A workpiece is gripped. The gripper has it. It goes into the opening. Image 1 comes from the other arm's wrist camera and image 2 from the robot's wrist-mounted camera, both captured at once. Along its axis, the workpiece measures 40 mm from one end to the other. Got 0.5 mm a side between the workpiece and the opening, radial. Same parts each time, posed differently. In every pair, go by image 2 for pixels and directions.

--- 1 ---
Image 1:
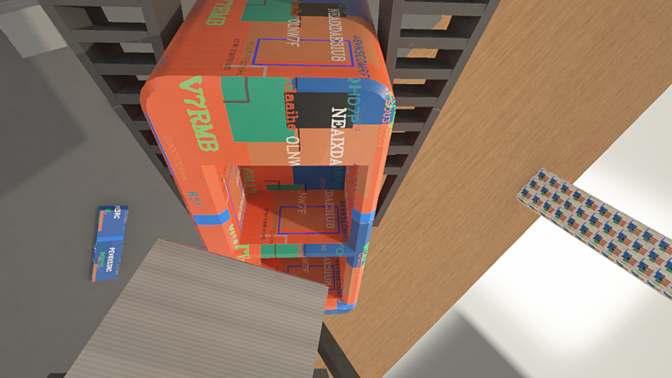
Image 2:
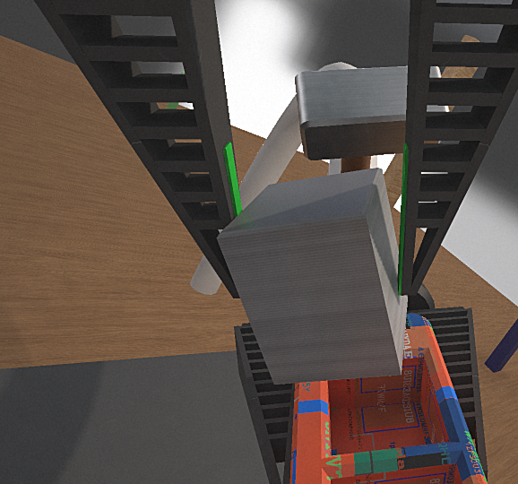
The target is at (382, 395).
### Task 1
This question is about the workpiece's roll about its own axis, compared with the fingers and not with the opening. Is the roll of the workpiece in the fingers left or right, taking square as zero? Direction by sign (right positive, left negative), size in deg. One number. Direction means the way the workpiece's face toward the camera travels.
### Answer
-9
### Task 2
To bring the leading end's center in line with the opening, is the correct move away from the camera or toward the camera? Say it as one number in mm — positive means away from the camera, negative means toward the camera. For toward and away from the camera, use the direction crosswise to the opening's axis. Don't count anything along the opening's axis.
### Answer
+1
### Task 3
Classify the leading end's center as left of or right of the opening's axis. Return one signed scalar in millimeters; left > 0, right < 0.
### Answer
+9

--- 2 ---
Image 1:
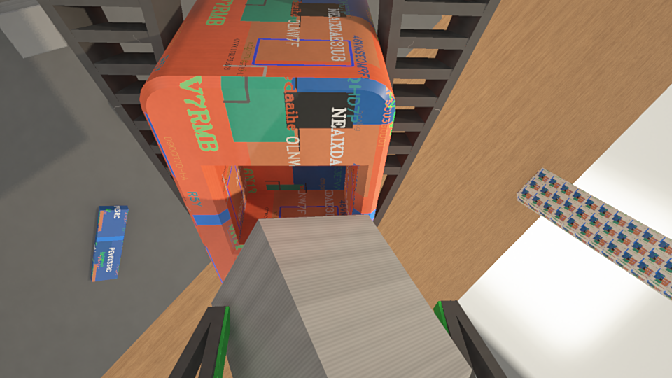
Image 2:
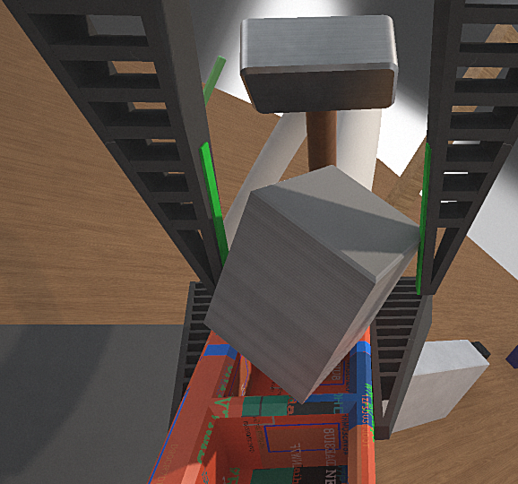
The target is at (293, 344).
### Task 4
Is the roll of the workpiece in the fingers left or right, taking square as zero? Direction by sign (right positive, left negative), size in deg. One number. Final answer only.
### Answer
-30
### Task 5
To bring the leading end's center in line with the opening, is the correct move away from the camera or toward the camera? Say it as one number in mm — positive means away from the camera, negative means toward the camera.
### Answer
+4
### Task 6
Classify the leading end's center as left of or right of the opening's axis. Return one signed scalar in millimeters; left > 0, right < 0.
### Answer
+1

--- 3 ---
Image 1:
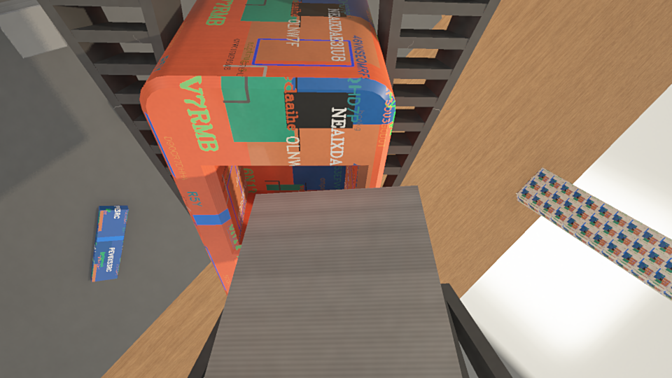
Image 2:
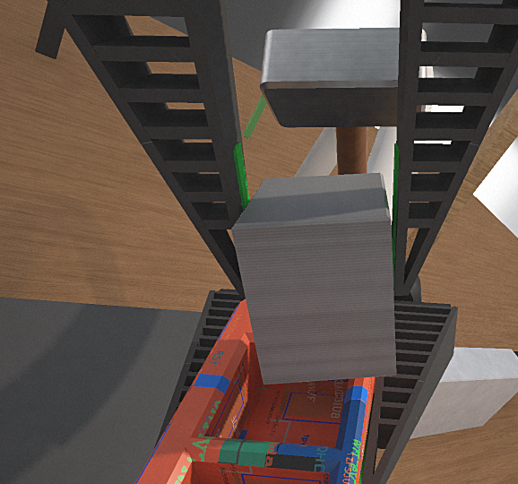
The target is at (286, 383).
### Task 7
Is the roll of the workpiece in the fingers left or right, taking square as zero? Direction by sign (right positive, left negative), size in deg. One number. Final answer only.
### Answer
0
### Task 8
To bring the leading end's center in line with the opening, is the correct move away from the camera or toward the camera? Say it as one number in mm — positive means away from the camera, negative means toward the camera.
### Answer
-2
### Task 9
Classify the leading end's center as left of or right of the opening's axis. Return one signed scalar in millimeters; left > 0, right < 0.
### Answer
-13

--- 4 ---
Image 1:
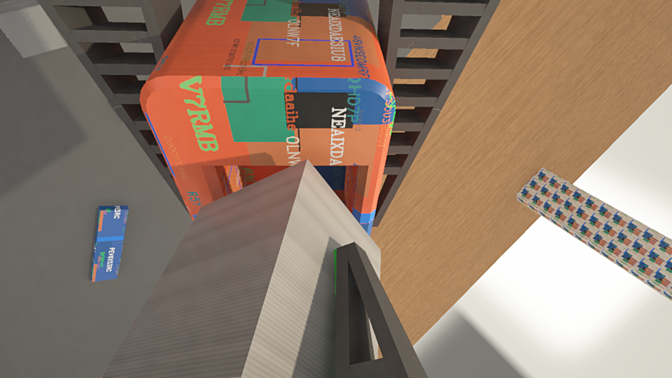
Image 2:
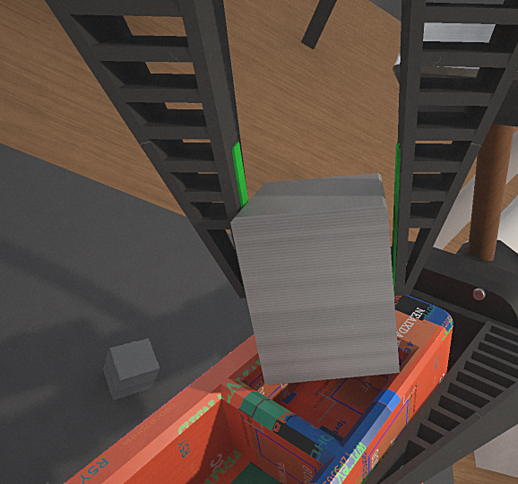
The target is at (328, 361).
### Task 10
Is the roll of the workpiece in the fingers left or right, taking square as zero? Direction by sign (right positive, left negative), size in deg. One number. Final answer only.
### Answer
0
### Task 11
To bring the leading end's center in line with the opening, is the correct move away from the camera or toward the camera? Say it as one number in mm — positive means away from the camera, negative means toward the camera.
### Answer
-1
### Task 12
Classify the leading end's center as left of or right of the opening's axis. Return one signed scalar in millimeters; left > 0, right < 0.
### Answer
-2
